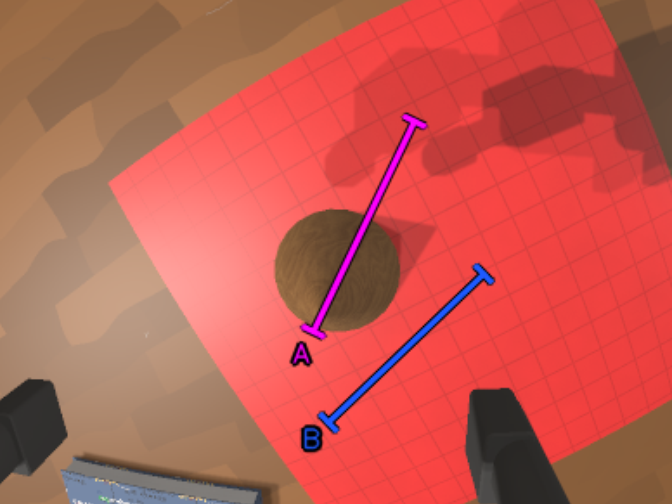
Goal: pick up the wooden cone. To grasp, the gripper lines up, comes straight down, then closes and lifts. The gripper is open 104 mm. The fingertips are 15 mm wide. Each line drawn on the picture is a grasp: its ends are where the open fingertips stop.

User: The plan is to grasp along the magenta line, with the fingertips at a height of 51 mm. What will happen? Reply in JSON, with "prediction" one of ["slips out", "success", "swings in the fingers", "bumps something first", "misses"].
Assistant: {"prediction": "success"}
